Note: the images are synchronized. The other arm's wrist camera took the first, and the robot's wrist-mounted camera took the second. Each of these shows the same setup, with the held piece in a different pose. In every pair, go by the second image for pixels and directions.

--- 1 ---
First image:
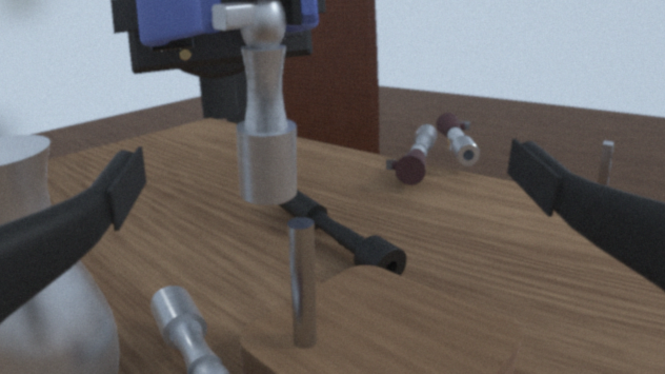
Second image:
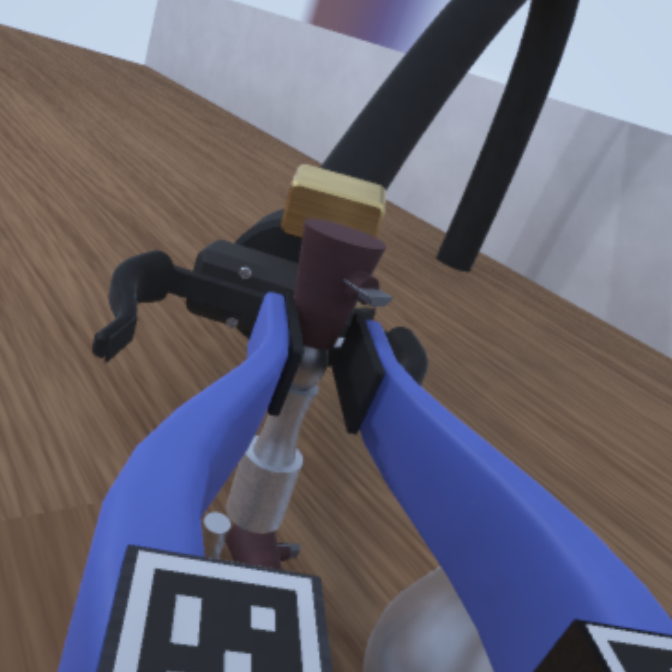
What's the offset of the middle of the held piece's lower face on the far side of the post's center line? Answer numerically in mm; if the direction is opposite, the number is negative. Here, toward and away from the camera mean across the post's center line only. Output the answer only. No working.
-1.4
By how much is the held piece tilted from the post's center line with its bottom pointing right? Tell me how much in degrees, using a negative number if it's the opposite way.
+2
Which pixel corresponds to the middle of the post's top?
(217, 522)
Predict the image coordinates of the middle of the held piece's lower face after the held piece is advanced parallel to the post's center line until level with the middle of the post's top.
(245, 537)

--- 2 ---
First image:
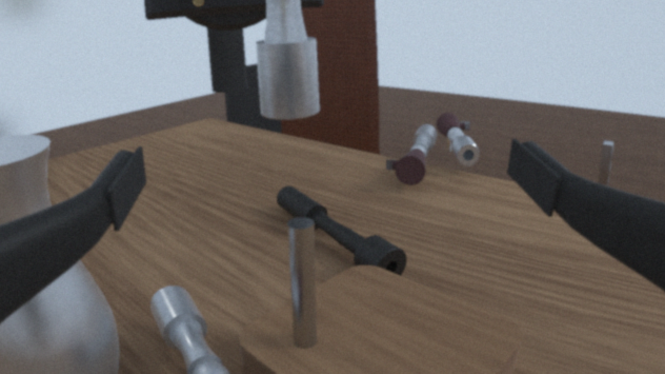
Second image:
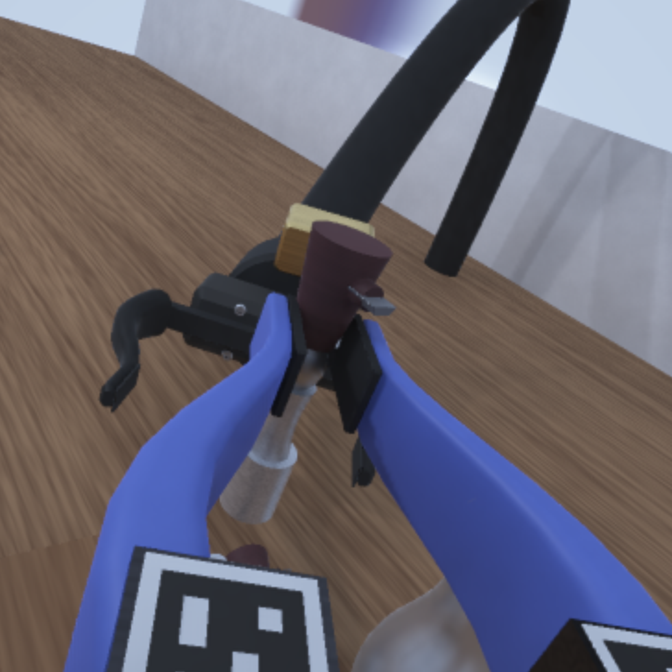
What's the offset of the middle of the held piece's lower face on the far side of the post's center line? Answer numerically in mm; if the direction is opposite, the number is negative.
-4.7
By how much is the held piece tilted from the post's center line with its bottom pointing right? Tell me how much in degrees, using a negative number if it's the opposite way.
0
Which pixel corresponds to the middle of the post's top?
(216, 563)
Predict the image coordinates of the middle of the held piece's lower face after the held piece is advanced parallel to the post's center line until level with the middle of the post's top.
(216, 578)

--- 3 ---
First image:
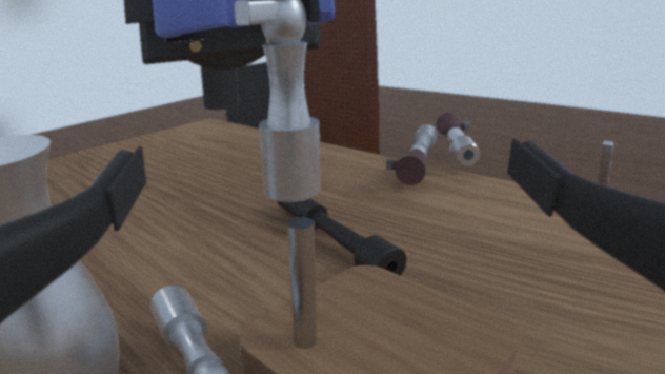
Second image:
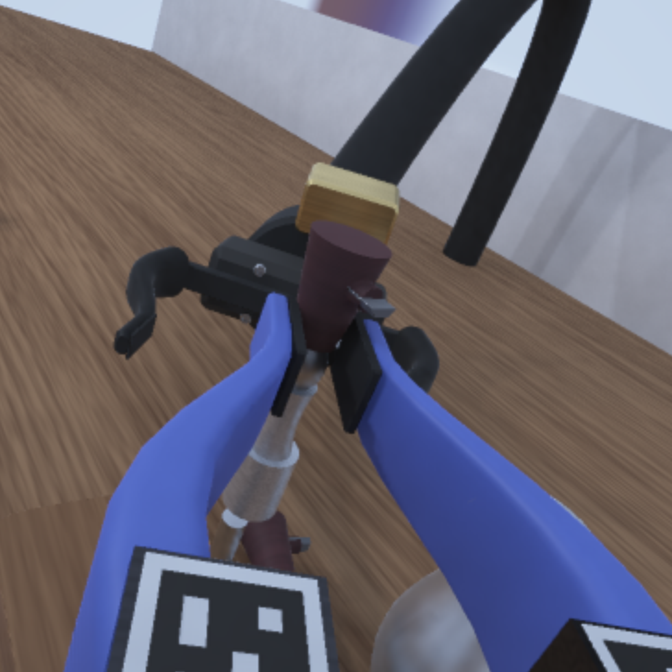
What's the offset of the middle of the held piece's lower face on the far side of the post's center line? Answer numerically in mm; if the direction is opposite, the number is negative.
-1.5
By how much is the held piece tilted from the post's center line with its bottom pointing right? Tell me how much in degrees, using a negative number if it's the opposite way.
0
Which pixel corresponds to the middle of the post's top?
(235, 517)
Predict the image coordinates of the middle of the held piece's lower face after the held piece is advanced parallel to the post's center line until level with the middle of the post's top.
(239, 524)

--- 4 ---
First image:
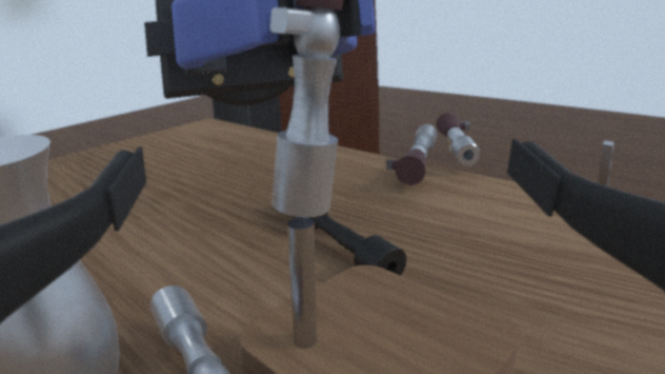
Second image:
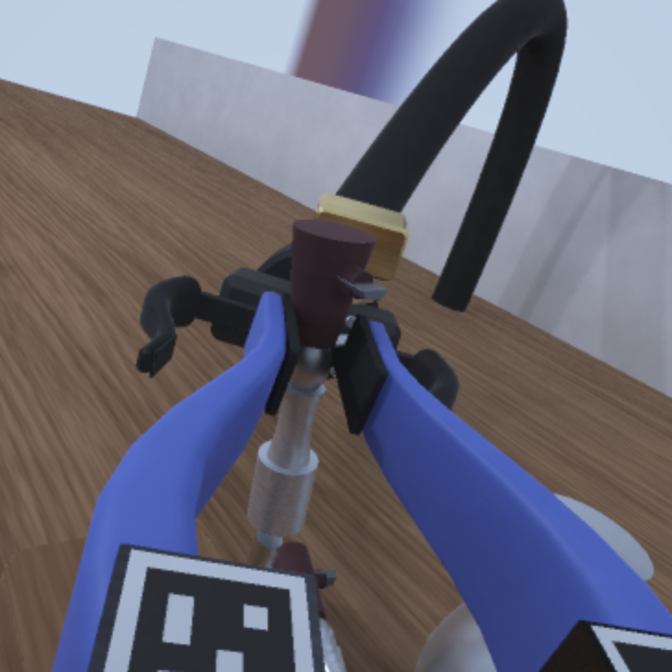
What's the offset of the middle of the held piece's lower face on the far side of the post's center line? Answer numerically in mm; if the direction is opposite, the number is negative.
+1.3
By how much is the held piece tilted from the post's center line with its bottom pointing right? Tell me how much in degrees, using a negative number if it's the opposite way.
+8
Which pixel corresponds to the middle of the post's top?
(269, 538)
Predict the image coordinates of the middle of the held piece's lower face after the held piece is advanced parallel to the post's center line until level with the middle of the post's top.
(269, 534)

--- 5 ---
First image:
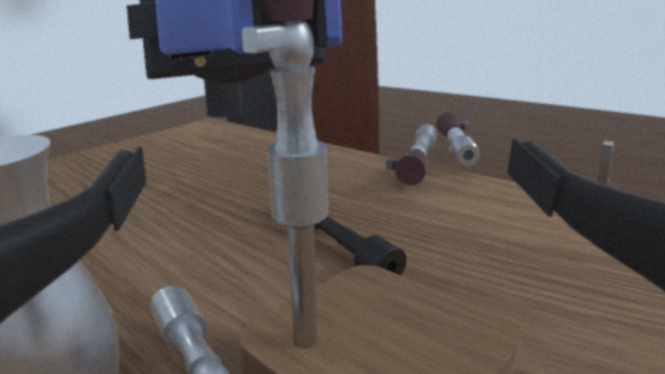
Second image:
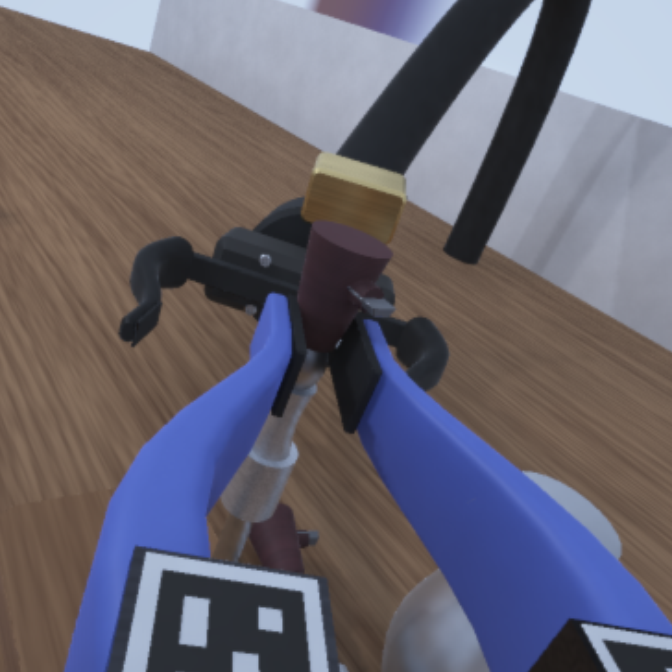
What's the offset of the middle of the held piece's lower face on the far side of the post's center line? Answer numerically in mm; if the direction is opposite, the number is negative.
0.0
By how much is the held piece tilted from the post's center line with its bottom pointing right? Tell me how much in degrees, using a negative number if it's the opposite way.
0
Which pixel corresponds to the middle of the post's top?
(245, 508)
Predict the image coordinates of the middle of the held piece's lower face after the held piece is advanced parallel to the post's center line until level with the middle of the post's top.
(245, 508)

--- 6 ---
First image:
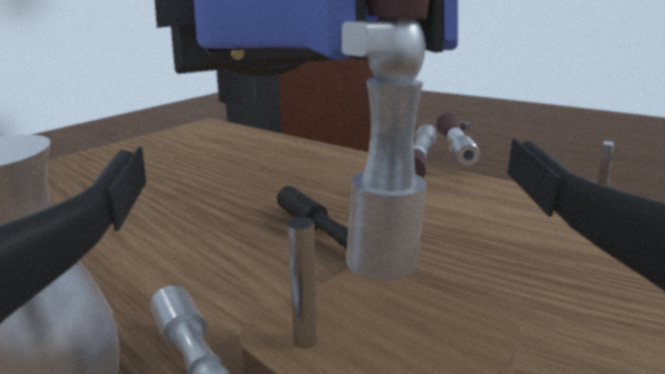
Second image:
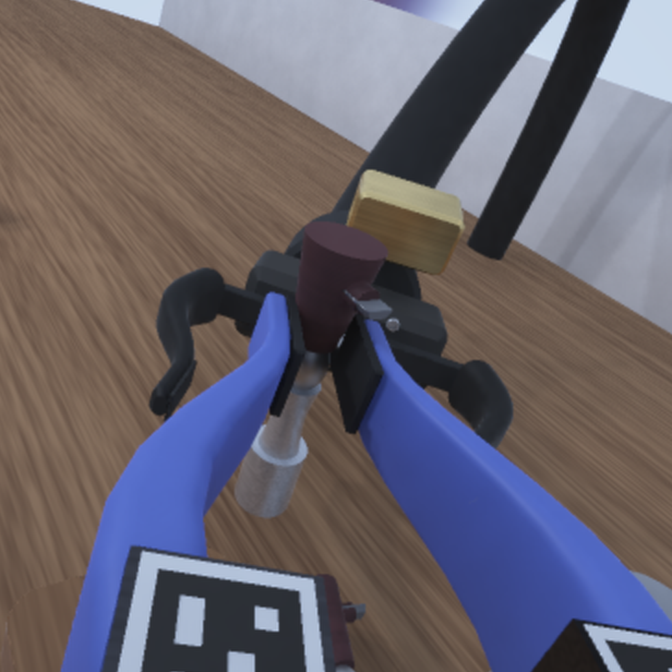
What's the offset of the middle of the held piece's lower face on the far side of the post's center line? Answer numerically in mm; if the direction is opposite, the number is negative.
+25.1
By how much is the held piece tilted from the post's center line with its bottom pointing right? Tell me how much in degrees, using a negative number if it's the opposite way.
+4
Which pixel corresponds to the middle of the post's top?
(298, 619)
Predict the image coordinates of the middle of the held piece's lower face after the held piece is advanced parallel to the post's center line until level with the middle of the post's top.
(258, 504)
